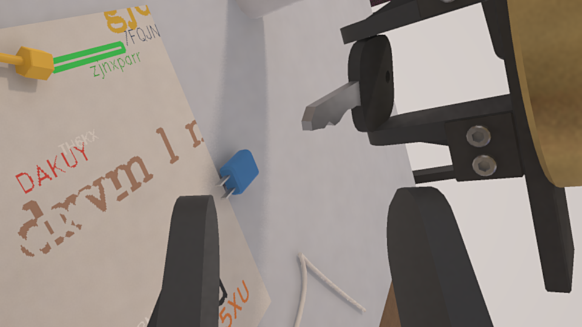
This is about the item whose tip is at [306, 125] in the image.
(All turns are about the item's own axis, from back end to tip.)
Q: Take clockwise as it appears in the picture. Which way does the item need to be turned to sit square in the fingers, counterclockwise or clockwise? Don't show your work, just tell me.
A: Counterclockwise
